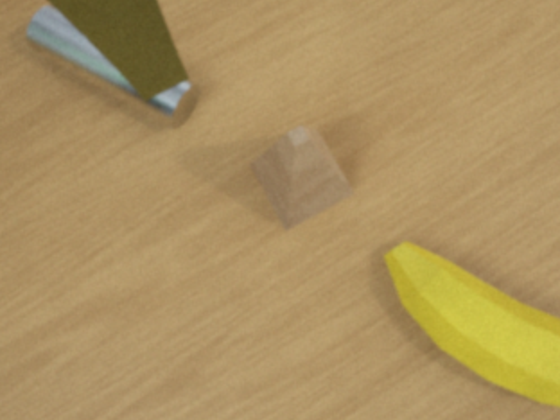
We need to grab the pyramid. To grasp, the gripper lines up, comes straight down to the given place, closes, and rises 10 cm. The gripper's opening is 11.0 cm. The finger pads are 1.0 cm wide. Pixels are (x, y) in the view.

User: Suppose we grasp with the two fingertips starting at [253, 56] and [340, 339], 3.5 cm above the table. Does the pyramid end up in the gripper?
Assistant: Yes
